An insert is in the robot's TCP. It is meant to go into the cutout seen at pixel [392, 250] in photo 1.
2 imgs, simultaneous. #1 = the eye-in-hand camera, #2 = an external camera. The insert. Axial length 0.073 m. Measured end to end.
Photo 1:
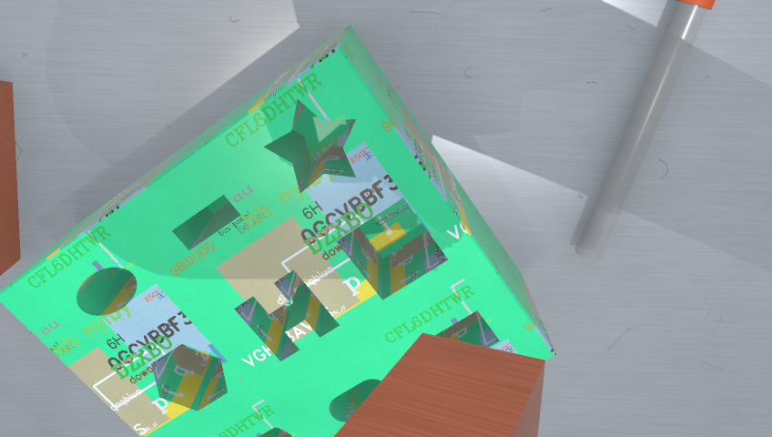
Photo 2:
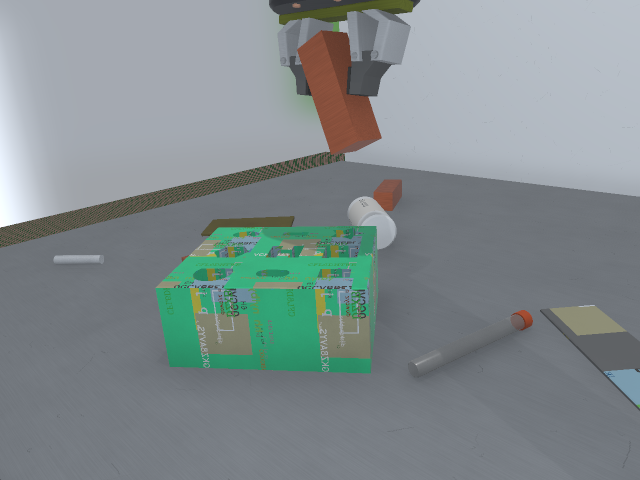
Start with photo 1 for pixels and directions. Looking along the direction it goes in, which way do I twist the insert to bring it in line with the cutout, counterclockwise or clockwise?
Twist it 35° counterclockwise.
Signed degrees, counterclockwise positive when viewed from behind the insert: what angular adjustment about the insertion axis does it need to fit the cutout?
+35
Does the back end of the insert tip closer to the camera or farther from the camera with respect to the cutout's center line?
closer
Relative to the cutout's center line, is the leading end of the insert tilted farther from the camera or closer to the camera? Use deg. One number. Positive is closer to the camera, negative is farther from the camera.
-7
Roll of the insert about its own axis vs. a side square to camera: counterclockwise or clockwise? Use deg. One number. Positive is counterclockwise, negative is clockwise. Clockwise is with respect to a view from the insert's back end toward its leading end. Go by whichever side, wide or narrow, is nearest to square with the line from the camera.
21
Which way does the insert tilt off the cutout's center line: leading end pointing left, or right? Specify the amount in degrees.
right, 24°
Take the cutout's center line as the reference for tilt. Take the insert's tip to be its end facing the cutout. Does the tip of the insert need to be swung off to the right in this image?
No.
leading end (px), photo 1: (477, 400)
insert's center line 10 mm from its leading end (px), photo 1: (462, 428)
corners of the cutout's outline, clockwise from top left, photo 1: (336, 241), (403, 197), (448, 259), (382, 300)
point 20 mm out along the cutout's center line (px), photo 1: (393, 280)
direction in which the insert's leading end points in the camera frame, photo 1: [0.41, -0.27, 0.87]
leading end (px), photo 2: (356, 146)
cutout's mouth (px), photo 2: (341, 251)
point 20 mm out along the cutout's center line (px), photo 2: (339, 224)
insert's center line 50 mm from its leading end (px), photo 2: (332, 74)
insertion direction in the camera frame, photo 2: [0.06, 0.94, 0.33]
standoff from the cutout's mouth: 76 mm
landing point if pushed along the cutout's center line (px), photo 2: (360, 255)
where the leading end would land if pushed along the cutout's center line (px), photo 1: (445, 244)
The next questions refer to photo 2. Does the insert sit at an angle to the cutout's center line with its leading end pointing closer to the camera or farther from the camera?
closer
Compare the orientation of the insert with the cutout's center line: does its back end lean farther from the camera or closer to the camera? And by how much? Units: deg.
farther, 19°
